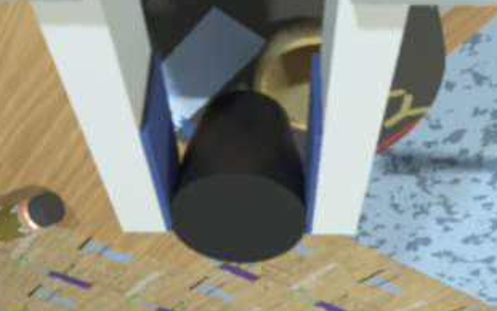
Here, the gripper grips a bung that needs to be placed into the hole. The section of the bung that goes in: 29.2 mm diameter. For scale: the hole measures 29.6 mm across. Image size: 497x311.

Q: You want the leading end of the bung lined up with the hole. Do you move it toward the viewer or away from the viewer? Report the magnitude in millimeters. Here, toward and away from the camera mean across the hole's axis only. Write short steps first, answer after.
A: Leading end at (245, 124), hole at (317, 87)
Gap along the axis ≈ 10.8 mm
Pushed straight in, it lands at (247, 94)
Its miss has a component of 8.3 px away from the viewer
Scale that way ≈ 2.73 px/mm
Offset = 8.3 / 2.73 = 3.0 mm
Answer: 3.0 mm toward
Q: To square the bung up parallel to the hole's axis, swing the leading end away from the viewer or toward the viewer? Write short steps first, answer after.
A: If it were straight, the bung would be seen about 48° from end-on
It's seen about 41° from end-on
Its rear end leans 48 - 41 = 7° toward the viewer, so its leading end points away from the viewer
Answer: toward
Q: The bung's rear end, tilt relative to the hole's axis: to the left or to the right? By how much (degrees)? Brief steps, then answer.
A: Leading end at (245, 124)
30 mm back along its center line: (238, 212)
If it were straight, that would be at (240, 222)
The difference has a component of 1.1 px to the left
At about 4.39 px/mm, that's 1.1 / 4.39 = 0.3 mm
Its rear end leans asin(0.3 / 30) = 1° that way, so its leading end points to the right
Answer: 1 degree left
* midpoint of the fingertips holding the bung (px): (240, 195)
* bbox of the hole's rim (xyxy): [261, 43, 374, 125]
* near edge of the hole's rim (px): (321, 43)
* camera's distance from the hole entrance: 17.7 cm
